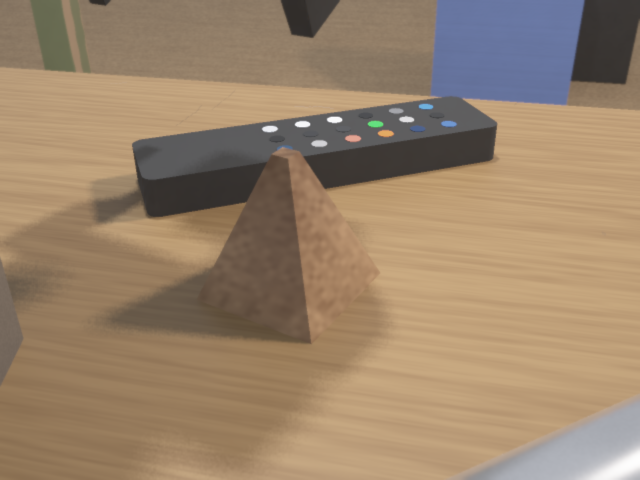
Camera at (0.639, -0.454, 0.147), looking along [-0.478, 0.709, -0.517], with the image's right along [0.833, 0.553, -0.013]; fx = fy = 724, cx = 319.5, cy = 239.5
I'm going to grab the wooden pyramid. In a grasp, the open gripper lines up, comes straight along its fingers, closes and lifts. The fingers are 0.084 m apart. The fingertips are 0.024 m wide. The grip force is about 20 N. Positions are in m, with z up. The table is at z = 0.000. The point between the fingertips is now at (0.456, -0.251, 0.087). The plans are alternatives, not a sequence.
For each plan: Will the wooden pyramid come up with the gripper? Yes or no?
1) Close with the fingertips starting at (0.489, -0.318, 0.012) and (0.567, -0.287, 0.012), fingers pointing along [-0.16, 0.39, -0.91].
No
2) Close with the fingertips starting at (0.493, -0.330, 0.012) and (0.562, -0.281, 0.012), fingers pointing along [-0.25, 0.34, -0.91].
No
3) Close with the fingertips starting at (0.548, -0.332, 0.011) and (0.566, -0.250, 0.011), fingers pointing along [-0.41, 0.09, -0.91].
No
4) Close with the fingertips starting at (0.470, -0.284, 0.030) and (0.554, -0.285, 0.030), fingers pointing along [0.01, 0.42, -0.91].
Yes
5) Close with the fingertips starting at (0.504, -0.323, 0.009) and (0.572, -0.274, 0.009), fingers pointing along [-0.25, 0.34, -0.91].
No
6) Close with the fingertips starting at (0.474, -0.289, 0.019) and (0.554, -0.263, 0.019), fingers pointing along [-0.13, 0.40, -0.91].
Yes
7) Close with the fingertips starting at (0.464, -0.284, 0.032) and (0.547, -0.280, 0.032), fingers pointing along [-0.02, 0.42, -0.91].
Yes
